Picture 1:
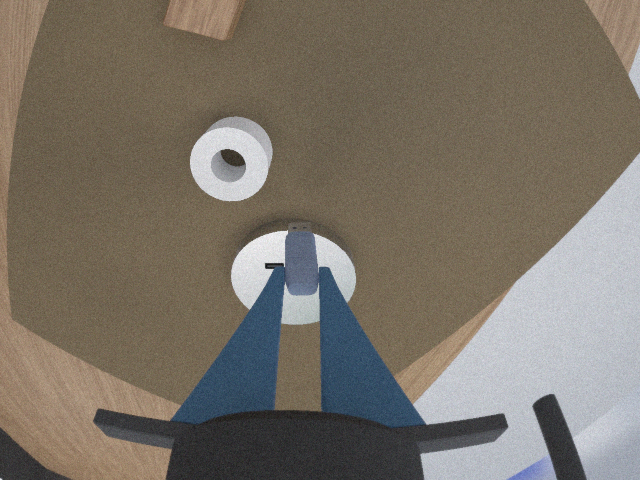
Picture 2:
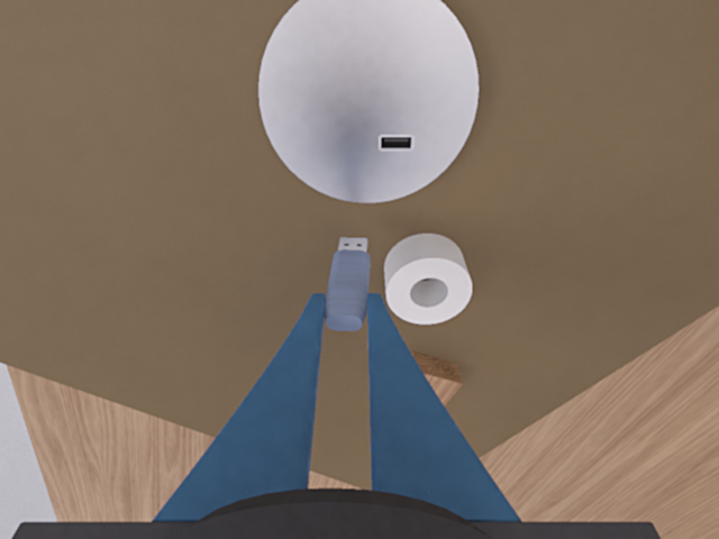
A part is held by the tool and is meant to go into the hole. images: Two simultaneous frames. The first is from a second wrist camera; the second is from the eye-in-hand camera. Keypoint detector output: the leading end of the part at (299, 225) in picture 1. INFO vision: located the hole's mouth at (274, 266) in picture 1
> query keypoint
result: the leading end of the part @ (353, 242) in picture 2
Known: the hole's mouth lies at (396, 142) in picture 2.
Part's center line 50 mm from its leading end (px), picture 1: (302, 288)
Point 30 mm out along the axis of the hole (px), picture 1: (270, 298)
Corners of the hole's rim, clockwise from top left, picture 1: (264, 263), (283, 263), (284, 269), (265, 268)
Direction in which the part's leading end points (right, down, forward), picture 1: [-0.06, -0.58, 0.81]
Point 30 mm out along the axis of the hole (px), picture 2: (402, 173)
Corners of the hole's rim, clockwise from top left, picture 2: (381, 136), (412, 136), (411, 148), (380, 148)
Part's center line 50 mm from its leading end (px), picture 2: (344, 322)
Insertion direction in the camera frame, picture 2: [0.00, -0.59, 0.81]
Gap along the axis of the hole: 1.3 cm
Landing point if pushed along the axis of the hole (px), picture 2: (354, 226)
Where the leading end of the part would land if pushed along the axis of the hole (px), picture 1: (300, 213)
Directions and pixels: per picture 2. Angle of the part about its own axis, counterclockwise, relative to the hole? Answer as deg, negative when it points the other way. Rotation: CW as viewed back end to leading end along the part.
0
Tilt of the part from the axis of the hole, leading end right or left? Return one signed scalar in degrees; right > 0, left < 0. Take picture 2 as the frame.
3
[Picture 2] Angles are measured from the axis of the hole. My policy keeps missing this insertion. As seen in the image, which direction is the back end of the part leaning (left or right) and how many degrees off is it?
Left, 3 degrees
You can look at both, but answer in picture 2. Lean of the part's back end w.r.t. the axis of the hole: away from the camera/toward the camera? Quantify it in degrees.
0 degrees
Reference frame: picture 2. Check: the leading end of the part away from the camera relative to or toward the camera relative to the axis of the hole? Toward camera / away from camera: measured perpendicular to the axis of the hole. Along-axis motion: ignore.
Away
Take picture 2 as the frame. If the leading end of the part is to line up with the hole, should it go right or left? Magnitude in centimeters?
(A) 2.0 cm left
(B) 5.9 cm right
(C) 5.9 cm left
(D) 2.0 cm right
D
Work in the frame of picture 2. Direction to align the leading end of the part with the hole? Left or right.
Right
